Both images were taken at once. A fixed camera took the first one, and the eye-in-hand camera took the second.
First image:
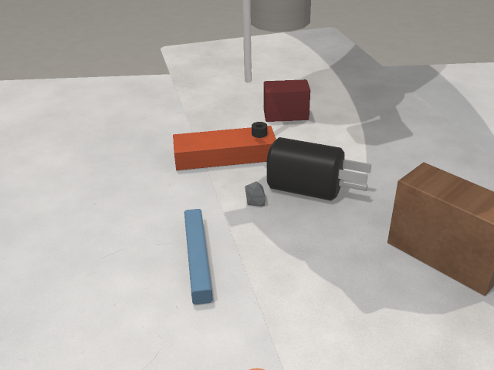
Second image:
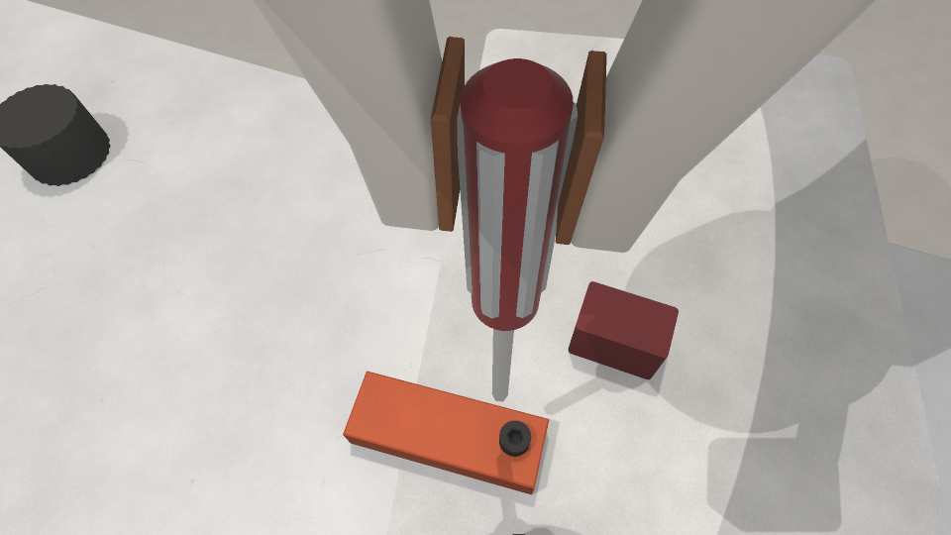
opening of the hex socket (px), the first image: (259, 125)
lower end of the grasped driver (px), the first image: (248, 81)
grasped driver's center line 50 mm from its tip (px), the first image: (246, 10)
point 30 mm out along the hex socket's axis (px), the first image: (259, 88)
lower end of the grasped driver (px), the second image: (499, 394)
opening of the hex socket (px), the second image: (515, 436)
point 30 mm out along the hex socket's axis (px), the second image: (518, 414)
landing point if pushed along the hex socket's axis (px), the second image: (498, 422)
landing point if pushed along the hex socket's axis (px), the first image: (249, 124)
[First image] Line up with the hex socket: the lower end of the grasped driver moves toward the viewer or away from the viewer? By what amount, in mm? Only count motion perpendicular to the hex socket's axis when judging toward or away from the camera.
toward, 2.2 mm
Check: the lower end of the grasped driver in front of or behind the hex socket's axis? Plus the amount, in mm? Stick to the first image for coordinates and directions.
behind, 2.2 mm
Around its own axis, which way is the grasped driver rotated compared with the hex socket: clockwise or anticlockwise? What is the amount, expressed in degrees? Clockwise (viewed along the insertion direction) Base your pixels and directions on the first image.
anticlockwise, 8°
